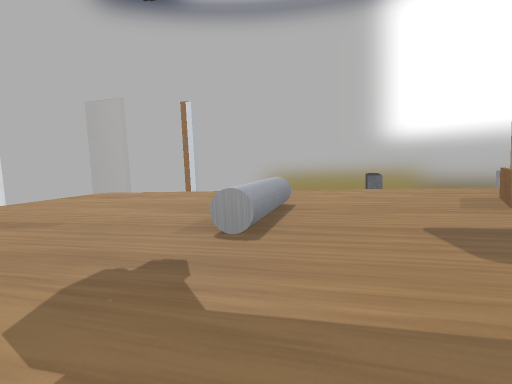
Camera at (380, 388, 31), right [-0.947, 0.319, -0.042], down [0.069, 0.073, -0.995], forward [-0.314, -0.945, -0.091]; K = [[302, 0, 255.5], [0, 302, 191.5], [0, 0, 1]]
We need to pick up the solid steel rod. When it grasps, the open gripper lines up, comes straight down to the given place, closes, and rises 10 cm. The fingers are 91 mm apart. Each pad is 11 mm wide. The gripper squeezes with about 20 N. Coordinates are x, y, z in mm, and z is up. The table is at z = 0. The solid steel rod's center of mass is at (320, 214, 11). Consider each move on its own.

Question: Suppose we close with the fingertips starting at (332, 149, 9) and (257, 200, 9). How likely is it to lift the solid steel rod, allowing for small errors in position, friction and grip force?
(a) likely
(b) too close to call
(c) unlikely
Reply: a

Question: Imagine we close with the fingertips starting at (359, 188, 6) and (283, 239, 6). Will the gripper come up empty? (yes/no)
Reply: no

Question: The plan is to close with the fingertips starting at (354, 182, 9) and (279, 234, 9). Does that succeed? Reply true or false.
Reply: true

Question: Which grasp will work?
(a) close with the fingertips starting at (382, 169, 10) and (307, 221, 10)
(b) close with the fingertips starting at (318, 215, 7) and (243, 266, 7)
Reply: (a)

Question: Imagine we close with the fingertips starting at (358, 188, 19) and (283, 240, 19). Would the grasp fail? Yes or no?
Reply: Yes
